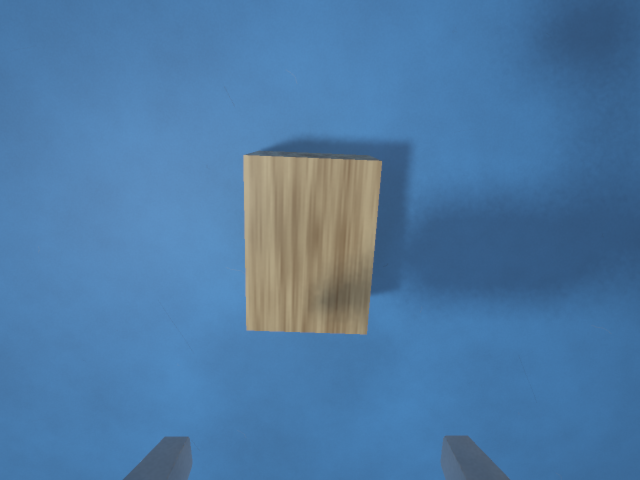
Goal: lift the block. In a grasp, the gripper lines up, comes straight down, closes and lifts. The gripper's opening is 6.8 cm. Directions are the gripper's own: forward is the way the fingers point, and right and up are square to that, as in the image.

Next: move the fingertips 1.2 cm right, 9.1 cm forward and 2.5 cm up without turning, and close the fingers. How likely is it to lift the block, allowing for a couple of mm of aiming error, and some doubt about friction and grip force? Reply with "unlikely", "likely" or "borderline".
unlikely

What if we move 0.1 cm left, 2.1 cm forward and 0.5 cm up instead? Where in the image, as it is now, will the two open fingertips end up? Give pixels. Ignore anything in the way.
(209, 384) and (419, 383)

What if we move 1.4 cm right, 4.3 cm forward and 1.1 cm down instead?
(266, 381) and (439, 381)

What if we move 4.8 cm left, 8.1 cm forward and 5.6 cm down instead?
(160, 406) and (289, 405)
